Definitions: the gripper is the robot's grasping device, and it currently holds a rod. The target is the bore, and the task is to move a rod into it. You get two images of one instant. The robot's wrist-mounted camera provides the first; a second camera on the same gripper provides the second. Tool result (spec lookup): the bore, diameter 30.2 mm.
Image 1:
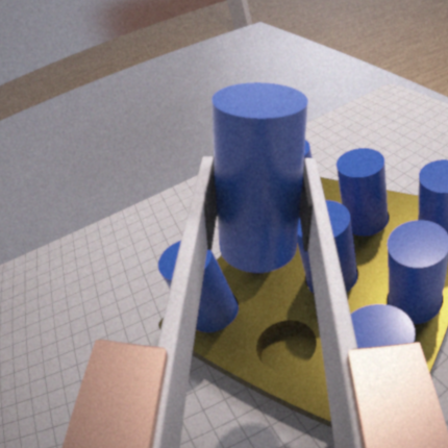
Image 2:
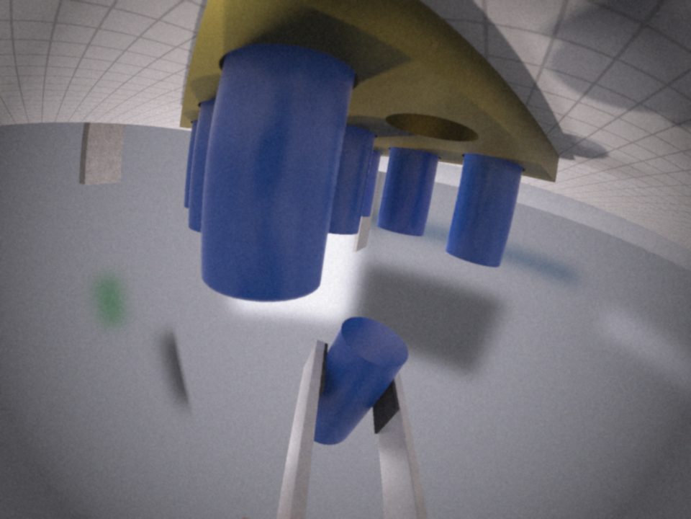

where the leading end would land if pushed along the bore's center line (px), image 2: [420, 125]
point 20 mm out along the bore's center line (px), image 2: [421, 189]
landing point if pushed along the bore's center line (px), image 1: [294, 343]
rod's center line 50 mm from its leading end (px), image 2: [328, 414]
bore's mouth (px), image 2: [431, 128]
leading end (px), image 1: [257, 244]
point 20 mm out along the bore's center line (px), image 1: [278, 325]
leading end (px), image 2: [375, 339]
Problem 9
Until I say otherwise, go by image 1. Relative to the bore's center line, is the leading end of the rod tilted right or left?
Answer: left
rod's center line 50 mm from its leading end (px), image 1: [259, 117]
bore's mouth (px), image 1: [286, 344]
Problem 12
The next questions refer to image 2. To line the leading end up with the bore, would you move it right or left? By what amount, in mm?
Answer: right, 3.8 mm
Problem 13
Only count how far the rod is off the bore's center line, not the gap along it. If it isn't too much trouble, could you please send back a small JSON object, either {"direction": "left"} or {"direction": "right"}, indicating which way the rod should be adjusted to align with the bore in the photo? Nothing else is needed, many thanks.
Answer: {"direction": "right"}
